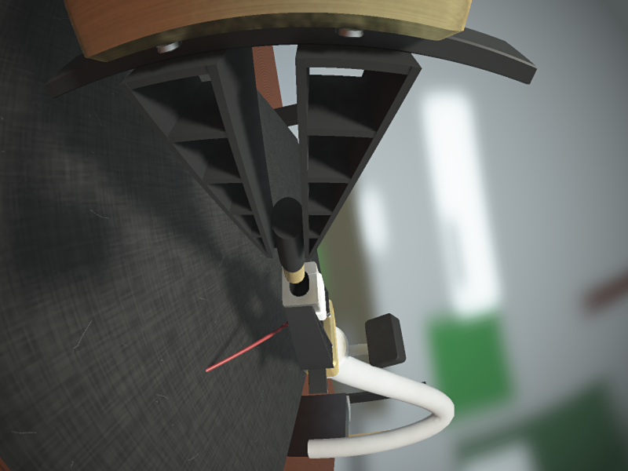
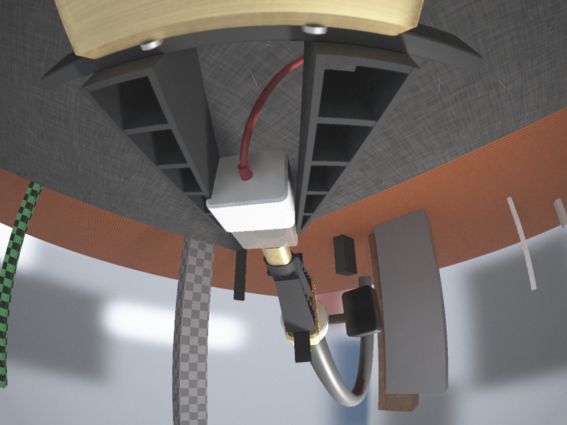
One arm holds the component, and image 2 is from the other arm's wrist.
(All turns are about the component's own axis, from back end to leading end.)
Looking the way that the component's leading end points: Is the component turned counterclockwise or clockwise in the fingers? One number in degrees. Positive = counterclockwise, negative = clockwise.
4
